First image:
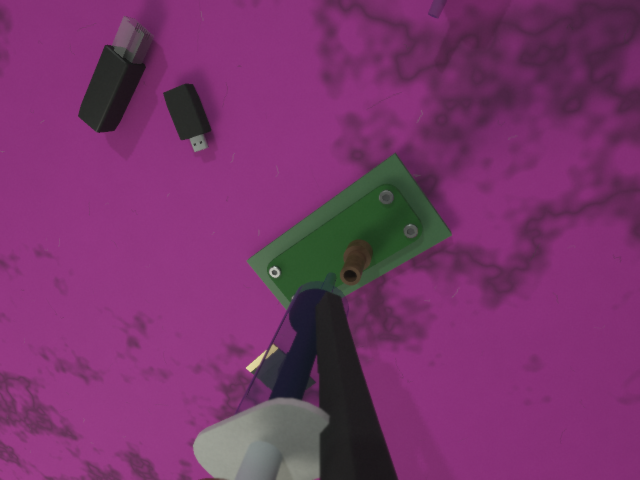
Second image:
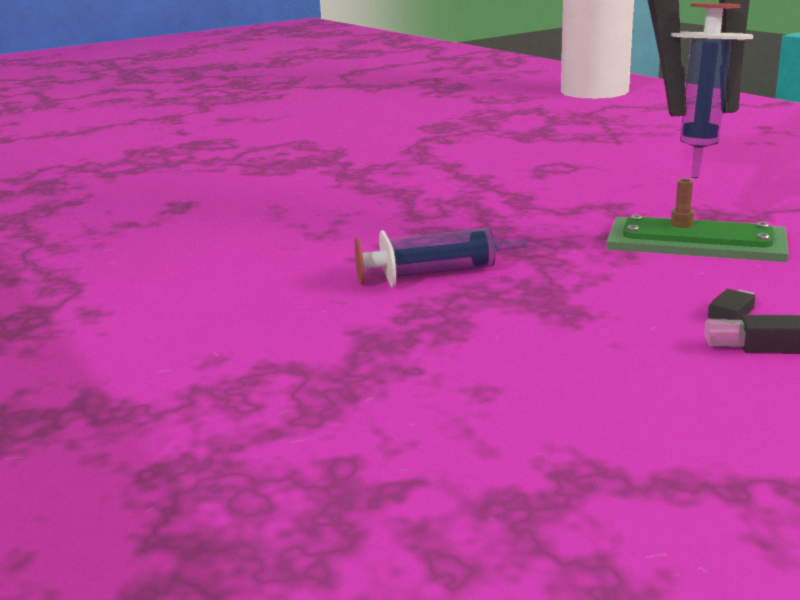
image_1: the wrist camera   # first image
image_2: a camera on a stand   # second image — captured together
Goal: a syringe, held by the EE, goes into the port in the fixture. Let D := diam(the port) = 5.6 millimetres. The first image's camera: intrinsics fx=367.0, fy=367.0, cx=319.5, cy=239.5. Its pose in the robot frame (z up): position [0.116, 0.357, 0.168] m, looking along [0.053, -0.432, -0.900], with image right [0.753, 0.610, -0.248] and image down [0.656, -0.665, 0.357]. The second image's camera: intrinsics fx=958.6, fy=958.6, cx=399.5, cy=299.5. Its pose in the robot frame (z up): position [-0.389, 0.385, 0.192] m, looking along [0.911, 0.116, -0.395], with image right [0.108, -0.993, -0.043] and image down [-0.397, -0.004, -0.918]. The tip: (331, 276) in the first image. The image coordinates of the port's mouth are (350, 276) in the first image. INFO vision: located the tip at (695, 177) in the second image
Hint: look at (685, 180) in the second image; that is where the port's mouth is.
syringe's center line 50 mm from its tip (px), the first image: (297, 366)
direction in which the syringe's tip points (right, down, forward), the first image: [0.22, -0.43, 0.87]
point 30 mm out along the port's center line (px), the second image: (689, 127)
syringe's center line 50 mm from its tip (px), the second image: (705, 85)
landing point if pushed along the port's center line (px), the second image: (694, 183)
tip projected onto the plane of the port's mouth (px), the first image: (333, 273)
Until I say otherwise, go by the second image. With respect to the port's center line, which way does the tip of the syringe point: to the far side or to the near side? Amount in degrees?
near side, 4 deg
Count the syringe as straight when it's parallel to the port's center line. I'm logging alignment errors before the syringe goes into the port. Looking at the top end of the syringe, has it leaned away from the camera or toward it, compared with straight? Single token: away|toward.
away
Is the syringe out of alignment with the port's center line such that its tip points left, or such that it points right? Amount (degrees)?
left, 2 deg
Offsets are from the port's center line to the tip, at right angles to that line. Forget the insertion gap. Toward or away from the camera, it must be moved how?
Away from the camera
